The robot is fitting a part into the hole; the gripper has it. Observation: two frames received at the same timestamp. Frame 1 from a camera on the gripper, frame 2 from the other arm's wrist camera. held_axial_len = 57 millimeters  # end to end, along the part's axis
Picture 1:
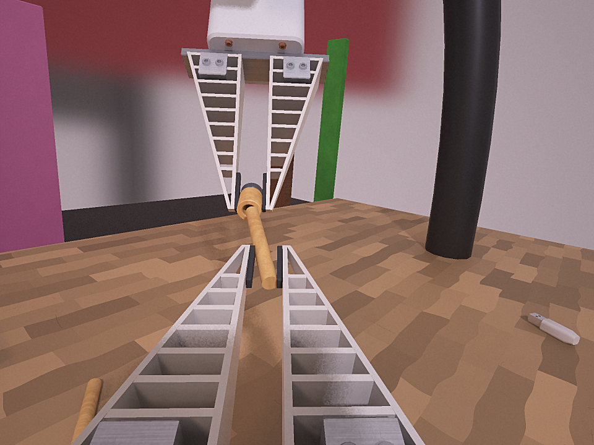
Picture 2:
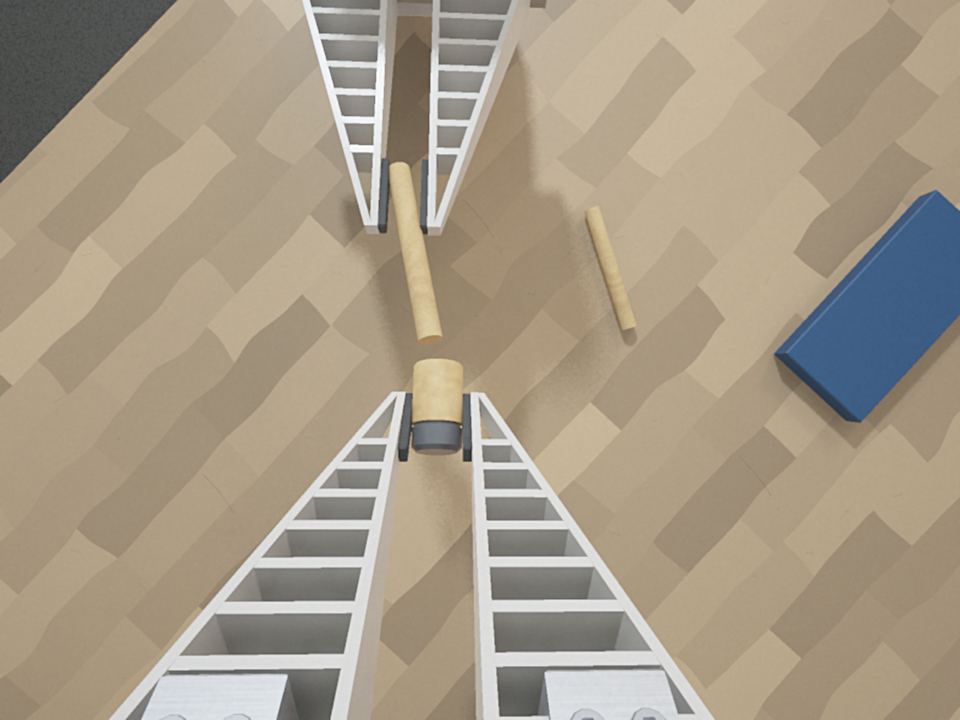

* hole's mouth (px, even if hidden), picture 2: [438, 366]

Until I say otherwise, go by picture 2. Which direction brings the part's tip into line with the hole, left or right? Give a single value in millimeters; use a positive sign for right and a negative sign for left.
2.4
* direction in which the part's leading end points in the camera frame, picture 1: [-0.23, -0.53, 0.82]
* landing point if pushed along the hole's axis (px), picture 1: [252, 206]
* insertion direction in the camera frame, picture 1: [-0.04, -0.52, 0.86]

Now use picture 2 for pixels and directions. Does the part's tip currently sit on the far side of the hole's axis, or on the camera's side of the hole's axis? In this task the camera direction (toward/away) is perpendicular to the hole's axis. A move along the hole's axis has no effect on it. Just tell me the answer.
camera's side

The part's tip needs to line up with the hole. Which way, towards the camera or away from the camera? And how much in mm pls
3.0 mm away
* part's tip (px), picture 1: [252, 211]
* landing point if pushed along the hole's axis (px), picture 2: [429, 362]
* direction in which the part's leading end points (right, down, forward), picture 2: [0.20, 0.93, -0.31]
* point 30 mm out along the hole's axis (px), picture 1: [243, 241]
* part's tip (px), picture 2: [430, 339]
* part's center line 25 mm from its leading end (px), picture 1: [258, 238]
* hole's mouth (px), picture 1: [248, 210]

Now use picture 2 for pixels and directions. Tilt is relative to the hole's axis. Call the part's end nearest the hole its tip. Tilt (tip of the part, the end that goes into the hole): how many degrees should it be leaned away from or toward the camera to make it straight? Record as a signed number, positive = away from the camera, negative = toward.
2°

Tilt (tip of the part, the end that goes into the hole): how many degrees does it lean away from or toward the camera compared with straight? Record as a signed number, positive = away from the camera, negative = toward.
-2°
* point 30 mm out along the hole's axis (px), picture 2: [440, 269]

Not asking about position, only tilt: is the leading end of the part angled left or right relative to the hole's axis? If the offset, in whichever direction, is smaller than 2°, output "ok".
right

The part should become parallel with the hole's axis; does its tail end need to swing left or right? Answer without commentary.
right
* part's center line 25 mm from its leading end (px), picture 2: [415, 261]

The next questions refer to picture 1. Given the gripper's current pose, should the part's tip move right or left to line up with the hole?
left

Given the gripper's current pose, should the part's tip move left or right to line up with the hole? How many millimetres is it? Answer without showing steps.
1.7 mm left

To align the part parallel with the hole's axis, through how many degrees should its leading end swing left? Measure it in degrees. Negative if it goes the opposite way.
-11

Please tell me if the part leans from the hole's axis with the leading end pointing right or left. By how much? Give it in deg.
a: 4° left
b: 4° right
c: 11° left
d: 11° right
c
